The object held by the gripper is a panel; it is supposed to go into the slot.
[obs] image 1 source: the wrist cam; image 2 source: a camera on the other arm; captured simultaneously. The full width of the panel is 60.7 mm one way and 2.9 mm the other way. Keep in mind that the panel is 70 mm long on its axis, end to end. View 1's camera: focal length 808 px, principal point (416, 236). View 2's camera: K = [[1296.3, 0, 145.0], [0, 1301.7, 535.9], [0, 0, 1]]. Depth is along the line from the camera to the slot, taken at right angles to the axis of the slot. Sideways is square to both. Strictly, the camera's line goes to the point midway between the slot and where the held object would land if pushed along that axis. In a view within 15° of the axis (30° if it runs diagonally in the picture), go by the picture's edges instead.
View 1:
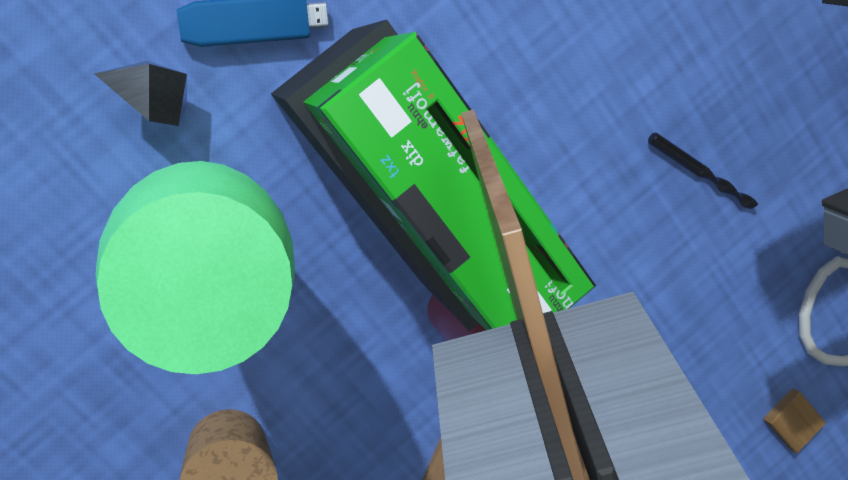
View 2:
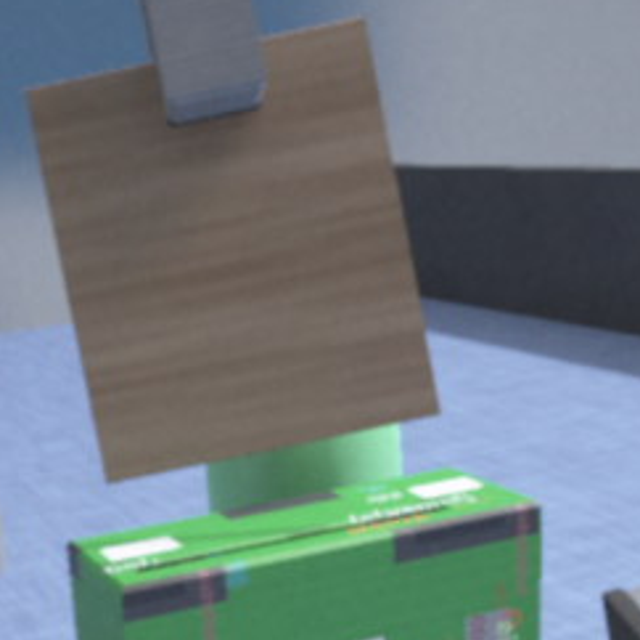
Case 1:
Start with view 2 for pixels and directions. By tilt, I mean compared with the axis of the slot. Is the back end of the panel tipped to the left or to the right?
left
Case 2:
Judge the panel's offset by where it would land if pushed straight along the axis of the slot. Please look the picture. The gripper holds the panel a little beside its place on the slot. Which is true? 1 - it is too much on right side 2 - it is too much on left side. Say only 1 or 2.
2
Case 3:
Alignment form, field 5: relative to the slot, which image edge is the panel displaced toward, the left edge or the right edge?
Left edge
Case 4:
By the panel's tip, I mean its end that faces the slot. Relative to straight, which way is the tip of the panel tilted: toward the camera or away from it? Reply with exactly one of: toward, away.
toward
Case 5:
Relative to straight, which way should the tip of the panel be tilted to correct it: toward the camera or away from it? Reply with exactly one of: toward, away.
away
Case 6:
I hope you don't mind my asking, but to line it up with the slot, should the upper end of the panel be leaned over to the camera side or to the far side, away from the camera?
Camera side
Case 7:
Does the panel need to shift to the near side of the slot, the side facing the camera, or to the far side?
near
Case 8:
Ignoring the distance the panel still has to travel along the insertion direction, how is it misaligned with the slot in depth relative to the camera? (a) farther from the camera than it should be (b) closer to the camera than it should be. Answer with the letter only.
a
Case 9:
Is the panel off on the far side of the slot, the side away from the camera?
Yes
